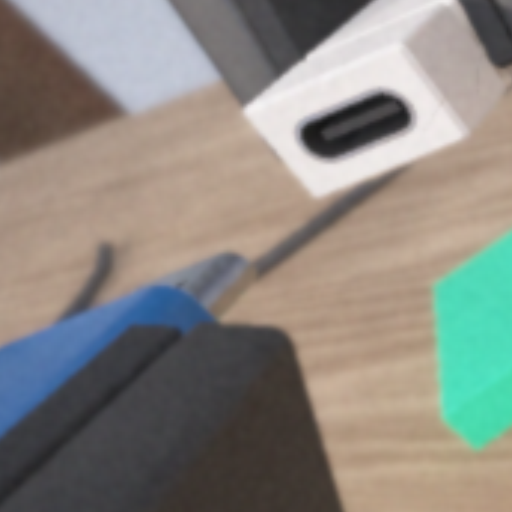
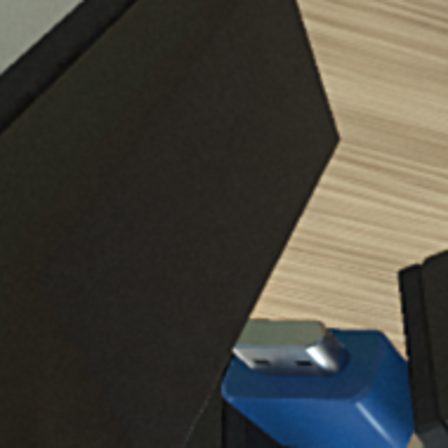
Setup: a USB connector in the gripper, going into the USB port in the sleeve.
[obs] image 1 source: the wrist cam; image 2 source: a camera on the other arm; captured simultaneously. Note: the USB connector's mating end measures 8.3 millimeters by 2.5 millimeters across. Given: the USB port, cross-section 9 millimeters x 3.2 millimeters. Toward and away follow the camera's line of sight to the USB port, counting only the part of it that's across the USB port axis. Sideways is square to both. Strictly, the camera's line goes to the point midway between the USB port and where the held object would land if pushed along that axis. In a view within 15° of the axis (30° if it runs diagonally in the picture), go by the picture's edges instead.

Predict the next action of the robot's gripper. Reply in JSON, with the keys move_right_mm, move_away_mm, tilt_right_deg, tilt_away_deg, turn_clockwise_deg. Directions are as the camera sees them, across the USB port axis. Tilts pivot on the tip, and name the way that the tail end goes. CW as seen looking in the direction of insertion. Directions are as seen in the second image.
{"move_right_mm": 0.0, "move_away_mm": 0.0, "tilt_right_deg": 0, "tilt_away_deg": 0, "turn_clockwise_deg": 0}
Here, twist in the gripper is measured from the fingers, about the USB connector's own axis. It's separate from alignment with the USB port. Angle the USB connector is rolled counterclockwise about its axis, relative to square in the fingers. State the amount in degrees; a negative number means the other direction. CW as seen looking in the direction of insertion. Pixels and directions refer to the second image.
25
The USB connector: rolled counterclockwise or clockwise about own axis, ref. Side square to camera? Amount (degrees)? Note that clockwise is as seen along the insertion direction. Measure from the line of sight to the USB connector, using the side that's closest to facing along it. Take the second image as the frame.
34° clockwise
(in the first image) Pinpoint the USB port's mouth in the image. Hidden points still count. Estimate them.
(355, 125)
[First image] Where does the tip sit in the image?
(197, 282)
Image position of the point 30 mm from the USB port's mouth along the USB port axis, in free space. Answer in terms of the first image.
(91, 388)
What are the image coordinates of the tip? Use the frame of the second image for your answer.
(274, 333)
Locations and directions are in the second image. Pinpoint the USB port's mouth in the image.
(167, 225)
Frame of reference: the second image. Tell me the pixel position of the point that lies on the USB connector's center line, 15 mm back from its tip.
(333, 392)
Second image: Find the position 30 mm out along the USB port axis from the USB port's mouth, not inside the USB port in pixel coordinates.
(314, 373)
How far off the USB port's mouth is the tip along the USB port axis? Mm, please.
20.2 mm
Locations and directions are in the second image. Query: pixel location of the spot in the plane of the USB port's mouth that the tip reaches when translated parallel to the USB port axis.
(167, 225)
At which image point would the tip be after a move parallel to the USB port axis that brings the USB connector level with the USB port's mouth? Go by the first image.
(355, 125)
